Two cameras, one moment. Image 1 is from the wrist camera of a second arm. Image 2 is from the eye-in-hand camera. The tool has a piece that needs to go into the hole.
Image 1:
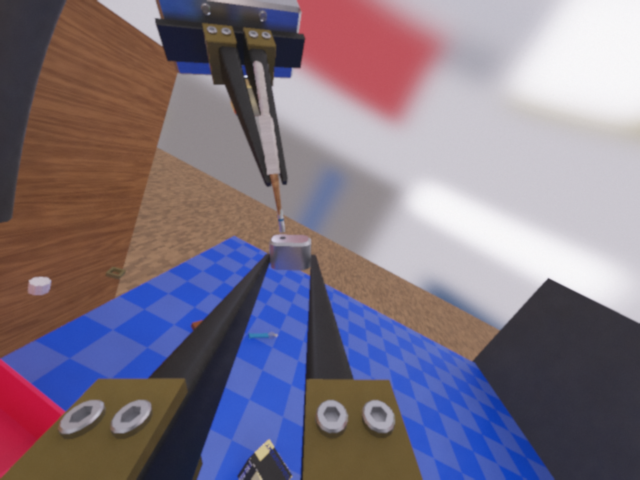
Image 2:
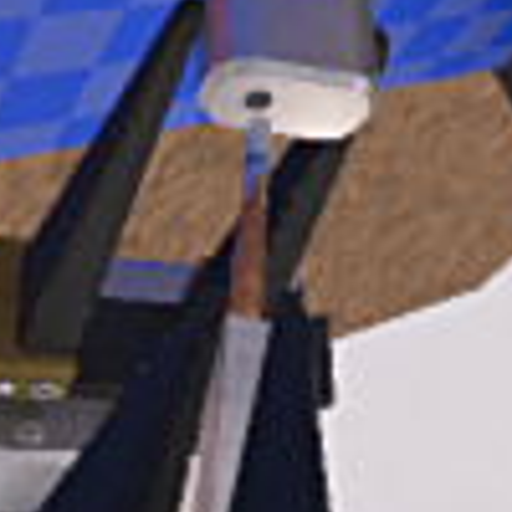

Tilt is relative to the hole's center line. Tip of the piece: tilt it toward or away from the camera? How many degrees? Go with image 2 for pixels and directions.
Toward, 8.4°
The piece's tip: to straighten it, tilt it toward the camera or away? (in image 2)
Toward, by 8.4°.
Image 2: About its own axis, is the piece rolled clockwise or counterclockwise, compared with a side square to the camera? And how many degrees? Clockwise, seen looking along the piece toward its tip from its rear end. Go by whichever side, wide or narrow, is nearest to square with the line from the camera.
Unclear from this view: probably between 73.0° clockwise and 6.0° clockwise. I'd look again from closer, or from another side.
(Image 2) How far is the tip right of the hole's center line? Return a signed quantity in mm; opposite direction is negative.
0.0
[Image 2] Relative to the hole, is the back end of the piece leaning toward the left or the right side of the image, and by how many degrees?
Toward the left side, 5.1 degrees
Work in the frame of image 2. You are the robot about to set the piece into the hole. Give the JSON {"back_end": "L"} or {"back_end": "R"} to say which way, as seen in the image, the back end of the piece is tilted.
{"back_end": "L"}
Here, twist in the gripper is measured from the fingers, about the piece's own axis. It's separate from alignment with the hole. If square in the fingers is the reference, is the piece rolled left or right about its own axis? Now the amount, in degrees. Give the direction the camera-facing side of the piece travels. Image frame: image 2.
Can't tell exactly from this view: somewhere between 12.0° right and 80.0° right. I'd look again from closer, or from another side.
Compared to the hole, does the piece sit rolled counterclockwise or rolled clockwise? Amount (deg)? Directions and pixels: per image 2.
Hard to tell from this view: somewhere between 16.0° clockwise and 52.0° counterclockwise. I'd look again from closer, or from another side.
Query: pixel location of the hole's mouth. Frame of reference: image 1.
(282, 237)
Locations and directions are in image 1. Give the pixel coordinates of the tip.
(282, 231)
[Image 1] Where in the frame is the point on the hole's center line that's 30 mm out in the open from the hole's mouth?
(281, 184)
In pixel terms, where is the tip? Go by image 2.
(259, 125)
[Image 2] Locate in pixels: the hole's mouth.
(257, 100)
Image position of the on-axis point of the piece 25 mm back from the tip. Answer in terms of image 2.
(245, 291)
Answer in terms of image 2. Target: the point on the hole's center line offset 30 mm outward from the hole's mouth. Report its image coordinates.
(265, 315)
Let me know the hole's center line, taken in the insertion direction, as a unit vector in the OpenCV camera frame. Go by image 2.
[-0.08, -0.90, 0.42]
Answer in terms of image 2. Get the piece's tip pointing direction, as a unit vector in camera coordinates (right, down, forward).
[-0.01, -0.83, 0.56]
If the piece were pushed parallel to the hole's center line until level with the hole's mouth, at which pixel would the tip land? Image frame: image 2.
(258, 100)
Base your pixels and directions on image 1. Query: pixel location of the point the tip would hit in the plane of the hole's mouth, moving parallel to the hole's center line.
(282, 237)
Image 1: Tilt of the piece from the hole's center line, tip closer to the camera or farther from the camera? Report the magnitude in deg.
7.4° closer
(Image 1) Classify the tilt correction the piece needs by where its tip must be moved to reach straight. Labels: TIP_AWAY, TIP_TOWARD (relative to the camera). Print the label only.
TIP_AWAY
